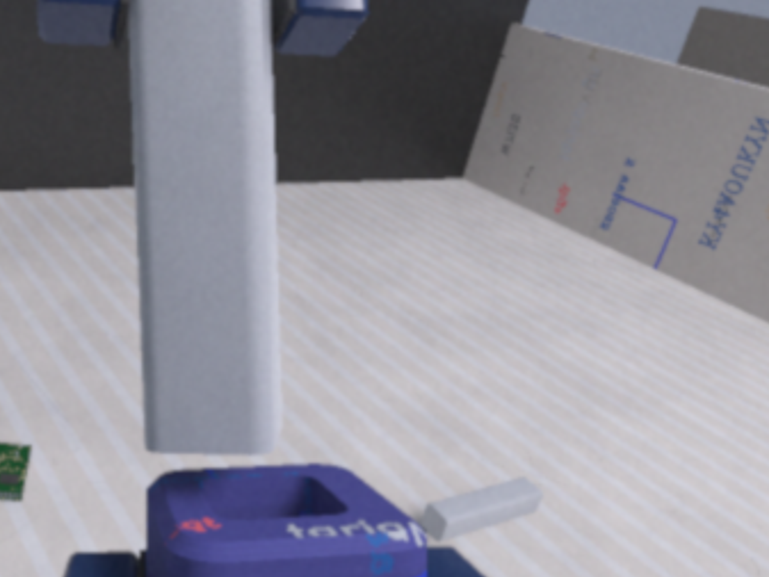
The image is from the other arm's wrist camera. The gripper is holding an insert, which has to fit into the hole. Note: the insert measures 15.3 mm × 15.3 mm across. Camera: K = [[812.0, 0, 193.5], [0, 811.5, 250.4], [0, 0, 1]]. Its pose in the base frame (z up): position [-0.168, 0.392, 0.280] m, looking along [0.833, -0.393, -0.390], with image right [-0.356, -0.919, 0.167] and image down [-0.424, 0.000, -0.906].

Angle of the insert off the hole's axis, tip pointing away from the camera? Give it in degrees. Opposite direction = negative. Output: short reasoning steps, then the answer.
If it were straight, the insert would be seen about 76° from end-on
It's seen about 75° from end-on
Its back end leans 76 - 75 = 1° towards the camera, so its tip points away from the camera
So: 1

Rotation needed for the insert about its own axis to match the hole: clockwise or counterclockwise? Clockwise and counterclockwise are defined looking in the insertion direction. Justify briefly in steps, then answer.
Across its tip, its midline runs from (155, 434) to (278, 437)
Matched to the hole, that would run from (154, 440) to (276, 431)
So it's rolled about 21° clockwise
So: Counterclockwise

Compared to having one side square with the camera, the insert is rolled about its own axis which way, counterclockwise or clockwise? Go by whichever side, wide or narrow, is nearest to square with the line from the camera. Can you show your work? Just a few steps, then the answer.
Across its tip, its midline runs from (155, 434) to (278, 437)
Square to the camera, that would run from (153, 437) to (278, 434)
So it's rolled about 10° clockwise
So: Clockwise

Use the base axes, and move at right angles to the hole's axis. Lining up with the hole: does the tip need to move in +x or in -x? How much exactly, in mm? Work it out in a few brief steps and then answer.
Move right ≈ 6.5 mm, along [-0.41, -0.89, 0.18]
Move away from the camera ≈ -2.6 mm, along [0.81, -0.45, -0.37]
x: 6.5 × -0.41 + -2.6 × 0.81 = -4.8 mm
So: -x, 4.8 mm

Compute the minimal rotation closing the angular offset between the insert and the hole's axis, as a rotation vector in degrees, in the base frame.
[3, 1, -1]

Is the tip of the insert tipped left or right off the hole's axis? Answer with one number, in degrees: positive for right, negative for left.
2

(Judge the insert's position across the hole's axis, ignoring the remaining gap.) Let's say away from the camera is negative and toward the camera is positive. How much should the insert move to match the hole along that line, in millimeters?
+2.6 mm

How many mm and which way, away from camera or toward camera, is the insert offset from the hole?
2.6 mm away from the camera.

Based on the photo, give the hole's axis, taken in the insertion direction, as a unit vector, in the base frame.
[-0.41, 0.00, -0.91]
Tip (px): (216, 435)
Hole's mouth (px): (269, 495)
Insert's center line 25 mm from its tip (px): (209, 232)
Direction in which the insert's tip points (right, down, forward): [0.03, 1.00, 0.05]
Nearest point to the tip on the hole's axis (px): (269, 442)
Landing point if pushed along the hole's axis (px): (215, 487)
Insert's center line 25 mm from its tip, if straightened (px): (217, 232)
